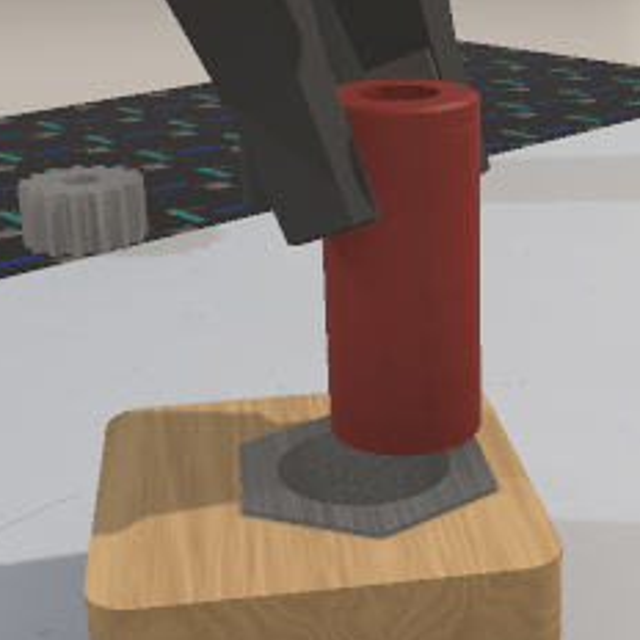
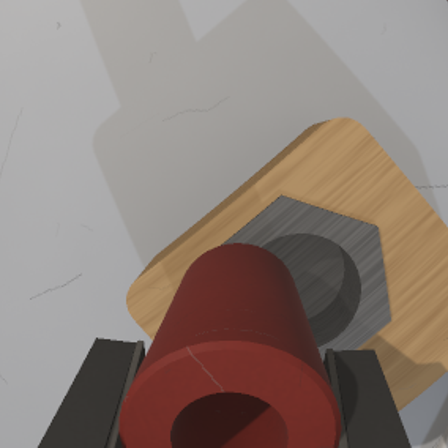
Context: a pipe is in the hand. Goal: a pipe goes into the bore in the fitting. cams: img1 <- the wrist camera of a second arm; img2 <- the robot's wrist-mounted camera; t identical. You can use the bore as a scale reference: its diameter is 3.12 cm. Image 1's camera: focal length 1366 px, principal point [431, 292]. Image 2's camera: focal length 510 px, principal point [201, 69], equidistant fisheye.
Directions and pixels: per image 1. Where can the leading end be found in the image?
[405, 422]

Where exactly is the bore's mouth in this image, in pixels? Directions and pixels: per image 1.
[363, 464]

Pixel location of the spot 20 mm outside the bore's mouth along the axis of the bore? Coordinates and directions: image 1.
[360, 361]

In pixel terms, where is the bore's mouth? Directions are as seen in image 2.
[298, 294]

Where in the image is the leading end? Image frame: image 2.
[237, 299]

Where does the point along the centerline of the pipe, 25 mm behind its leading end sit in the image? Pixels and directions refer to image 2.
[235, 336]

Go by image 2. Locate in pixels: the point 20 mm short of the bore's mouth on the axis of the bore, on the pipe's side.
[308, 321]

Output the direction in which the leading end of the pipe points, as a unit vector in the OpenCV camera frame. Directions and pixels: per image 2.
[0.08, 0.14, 0.99]

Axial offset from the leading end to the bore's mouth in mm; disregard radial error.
2.2 mm

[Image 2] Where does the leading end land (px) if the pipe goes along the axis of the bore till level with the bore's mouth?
[237, 296]

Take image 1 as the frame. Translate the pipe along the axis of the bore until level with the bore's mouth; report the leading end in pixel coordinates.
[405, 433]

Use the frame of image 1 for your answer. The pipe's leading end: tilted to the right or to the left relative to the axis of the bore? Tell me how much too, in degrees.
0.0 degrees

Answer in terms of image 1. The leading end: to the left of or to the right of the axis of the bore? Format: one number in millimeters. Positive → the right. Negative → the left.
7.9

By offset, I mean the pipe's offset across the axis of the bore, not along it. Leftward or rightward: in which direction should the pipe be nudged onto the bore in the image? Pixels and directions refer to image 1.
Leftward

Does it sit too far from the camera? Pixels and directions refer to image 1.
Yes.

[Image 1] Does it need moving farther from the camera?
No.
